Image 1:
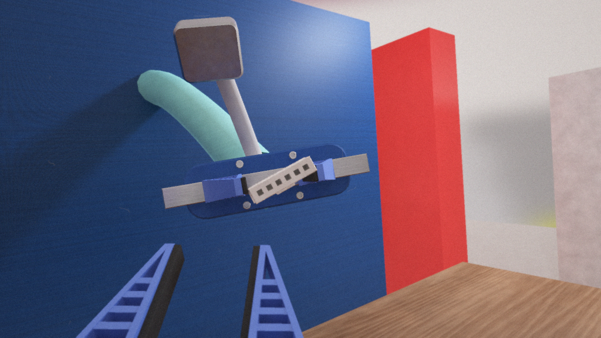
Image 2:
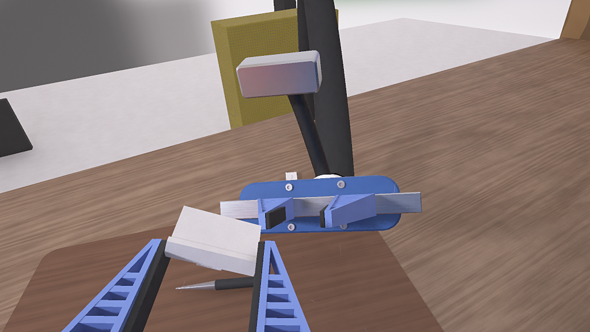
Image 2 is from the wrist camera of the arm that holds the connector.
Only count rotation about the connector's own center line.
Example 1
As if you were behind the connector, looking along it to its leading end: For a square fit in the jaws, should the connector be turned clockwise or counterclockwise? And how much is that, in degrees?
Counterclockwise, 19°
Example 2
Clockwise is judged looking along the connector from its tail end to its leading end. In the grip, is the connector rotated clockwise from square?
Yes
